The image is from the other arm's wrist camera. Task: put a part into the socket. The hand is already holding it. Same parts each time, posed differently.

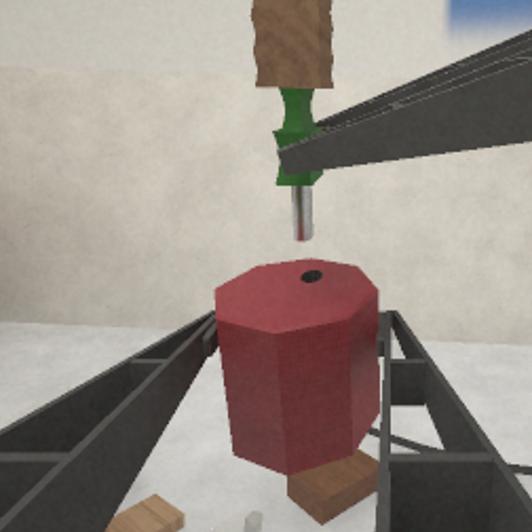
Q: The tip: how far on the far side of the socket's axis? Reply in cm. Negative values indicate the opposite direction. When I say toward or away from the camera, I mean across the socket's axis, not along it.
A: 0.0

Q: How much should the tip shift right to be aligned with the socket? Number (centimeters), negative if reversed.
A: +0.2

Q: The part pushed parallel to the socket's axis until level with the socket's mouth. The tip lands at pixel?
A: (305, 277)

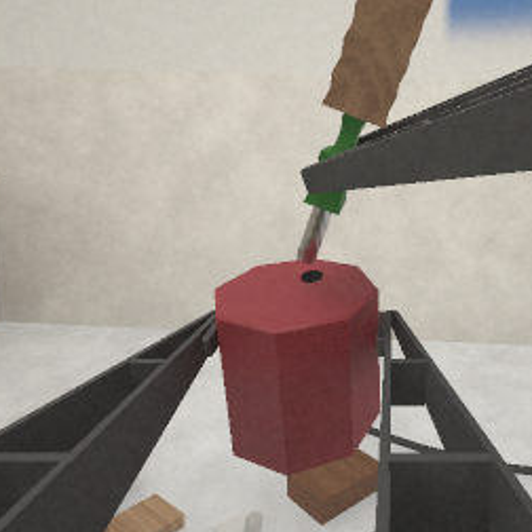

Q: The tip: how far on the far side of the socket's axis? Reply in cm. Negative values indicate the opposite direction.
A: -0.6

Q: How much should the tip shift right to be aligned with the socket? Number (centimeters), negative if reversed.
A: +0.1

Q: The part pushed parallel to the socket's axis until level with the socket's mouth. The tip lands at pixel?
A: (307, 285)

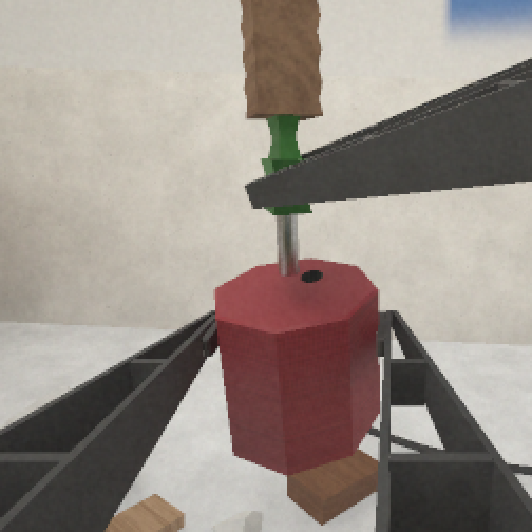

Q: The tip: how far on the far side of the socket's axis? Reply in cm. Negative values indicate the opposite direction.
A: -0.8

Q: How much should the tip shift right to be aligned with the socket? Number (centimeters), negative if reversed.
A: +0.6

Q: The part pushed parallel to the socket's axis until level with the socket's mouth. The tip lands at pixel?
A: (290, 291)

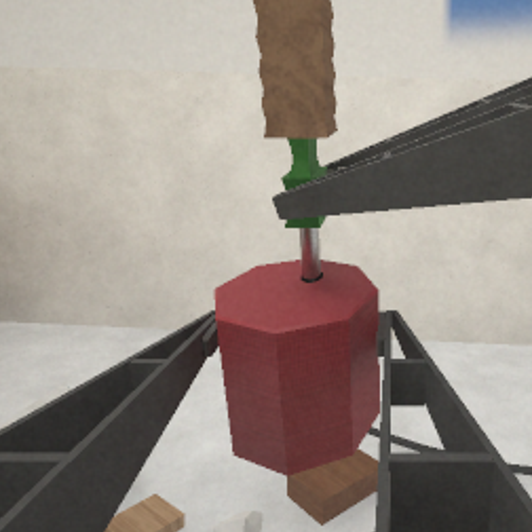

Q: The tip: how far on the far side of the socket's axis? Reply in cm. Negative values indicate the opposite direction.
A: 0.0

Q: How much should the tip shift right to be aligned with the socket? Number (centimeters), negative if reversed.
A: 0.0

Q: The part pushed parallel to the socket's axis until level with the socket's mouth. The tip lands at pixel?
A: (311, 275)

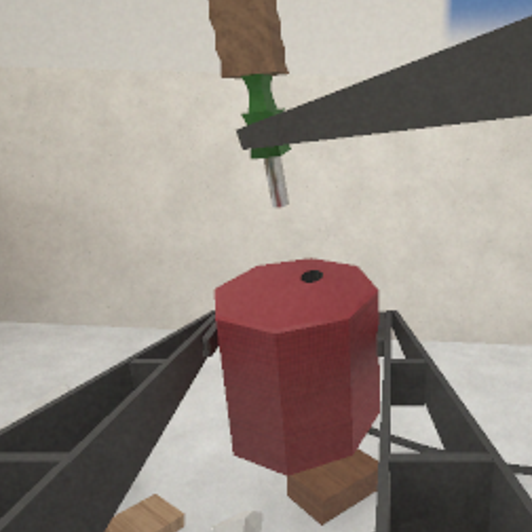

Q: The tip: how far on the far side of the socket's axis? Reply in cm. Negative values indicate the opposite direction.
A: +2.2

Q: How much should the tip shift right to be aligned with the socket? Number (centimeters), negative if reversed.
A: +0.7

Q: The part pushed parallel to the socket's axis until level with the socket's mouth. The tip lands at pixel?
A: (284, 251)

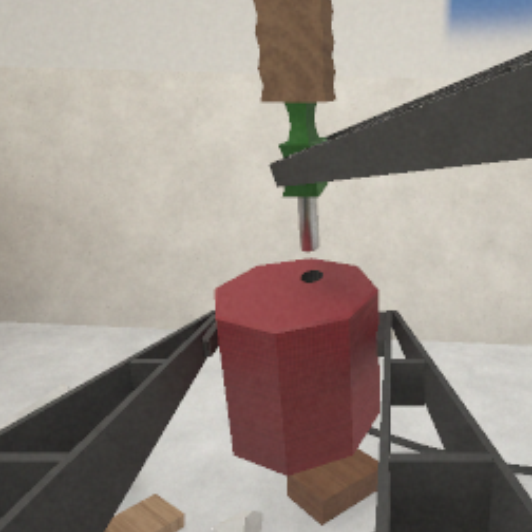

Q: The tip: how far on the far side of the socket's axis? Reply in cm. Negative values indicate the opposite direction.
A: 0.0

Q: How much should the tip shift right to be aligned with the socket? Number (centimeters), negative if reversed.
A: 0.0

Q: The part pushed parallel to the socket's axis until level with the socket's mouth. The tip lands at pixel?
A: (311, 276)

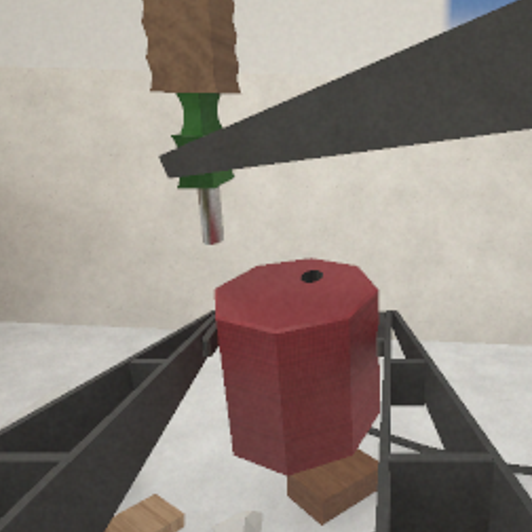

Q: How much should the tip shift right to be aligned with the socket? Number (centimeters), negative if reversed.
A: +2.5

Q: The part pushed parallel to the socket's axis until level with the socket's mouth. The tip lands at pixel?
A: (218, 276)
